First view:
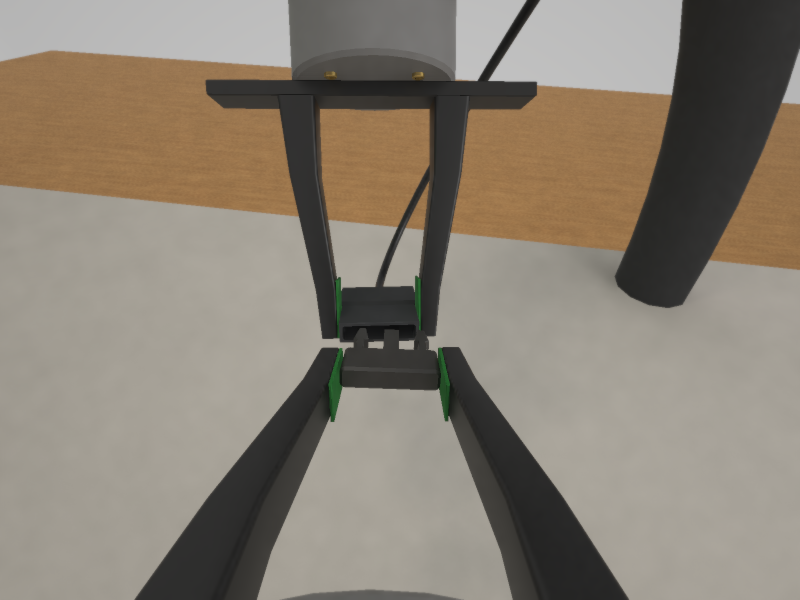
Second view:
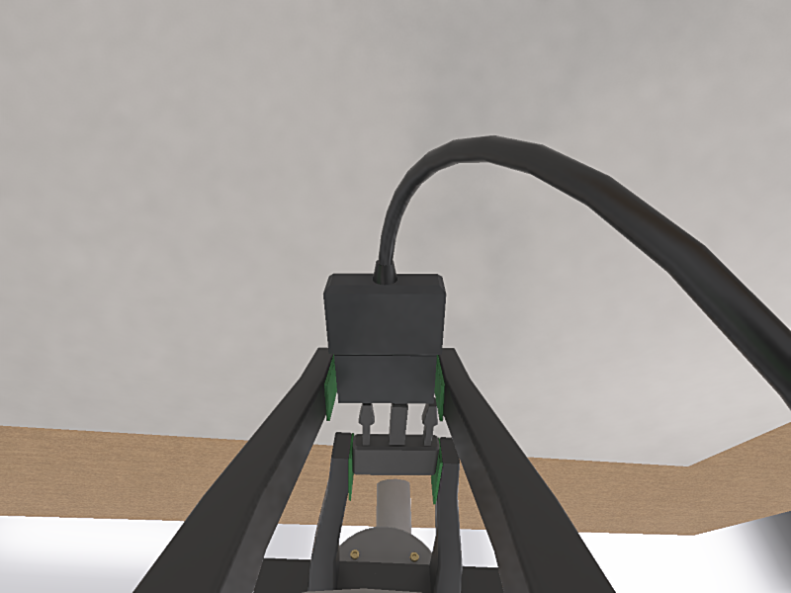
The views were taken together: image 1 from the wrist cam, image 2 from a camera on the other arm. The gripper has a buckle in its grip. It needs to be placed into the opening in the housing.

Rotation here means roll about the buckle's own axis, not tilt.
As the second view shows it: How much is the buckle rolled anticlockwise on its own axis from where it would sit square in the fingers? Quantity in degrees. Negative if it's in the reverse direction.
3
